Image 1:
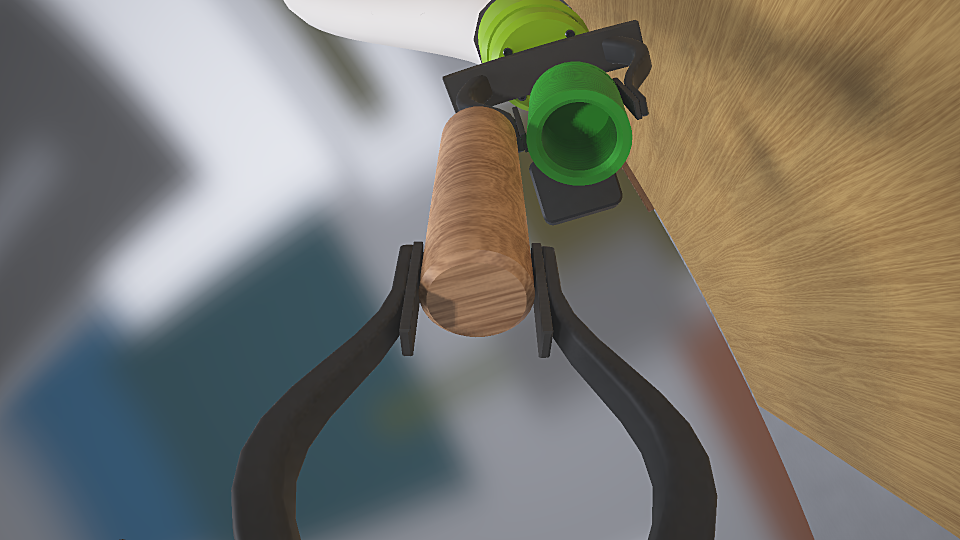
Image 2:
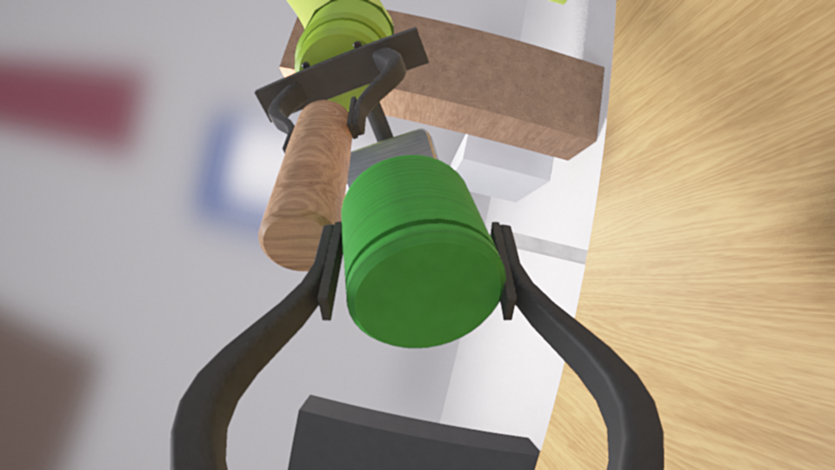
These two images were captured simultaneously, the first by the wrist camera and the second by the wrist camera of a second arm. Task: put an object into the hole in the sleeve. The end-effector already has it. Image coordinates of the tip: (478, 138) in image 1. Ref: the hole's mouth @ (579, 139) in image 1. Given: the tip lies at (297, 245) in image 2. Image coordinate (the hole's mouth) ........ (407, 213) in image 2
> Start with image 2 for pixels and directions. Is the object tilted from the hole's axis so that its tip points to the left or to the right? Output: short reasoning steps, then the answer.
Tip at (297, 245)
50 mm back along its center line: (315, 164)
If it were straight, that would be at (304, 169)
The difference has a component of 12.2 px to the right
At about 2.44 px/mm, that's 12.2 / 2.44 = 5.0 mm
Its back end leans asin(5.0 / 50) = 6° that way, so its tip points to the left
Answer: Left
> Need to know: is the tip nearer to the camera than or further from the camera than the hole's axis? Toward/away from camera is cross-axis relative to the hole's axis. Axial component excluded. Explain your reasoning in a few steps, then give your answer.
Tip at (297, 245), hole at (407, 213)
Gap along the axis ≈ 4.7 mm
Pushed straight in, it lands at (297, 254)
Its miss has a component of 33.2 px further from the camera
Scale that way ≈ 2.64 px/mm
Offset = 33.2 / 2.64 = 12.6 mm
Answer: Further
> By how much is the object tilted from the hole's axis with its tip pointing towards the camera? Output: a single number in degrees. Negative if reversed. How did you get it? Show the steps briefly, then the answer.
Tip at (297, 245)
50 mm back along its center line: (315, 164)
If it were straight, that would be at (304, 169)
The difference has a component of 3.6 px nearer to the camera
At about 2.16 px/mm, that's 3.6 / 2.16 = 1.7 mm
Its back end leans asin(1.7 / 50) = 2° that way, so its tip points further from the camera
Answer: -2
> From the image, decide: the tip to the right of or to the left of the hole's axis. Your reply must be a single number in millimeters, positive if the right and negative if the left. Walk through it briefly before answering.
Tip at (297, 245), hole at (407, 213)
Gap along the axis ≈ 4.7 mm
Pushed straight in, it lands at (297, 254)
Its miss has a component of 113.2 px to the left
Scale that way ≈ 3.29 px/mm
Offset = 113.2 / 3.29 = 34.4 mm
Answer: -34.4
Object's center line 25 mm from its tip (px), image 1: (478, 171)
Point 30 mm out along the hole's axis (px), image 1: (584, 179)
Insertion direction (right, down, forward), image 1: [0.11, -0.63, 0.77]
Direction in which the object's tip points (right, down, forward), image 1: [0.00, -0.63, 0.78]
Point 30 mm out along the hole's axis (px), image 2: (395, 165)
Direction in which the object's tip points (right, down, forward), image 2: [0.06, 0.63, -0.77]
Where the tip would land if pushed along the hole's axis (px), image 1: (480, 133)
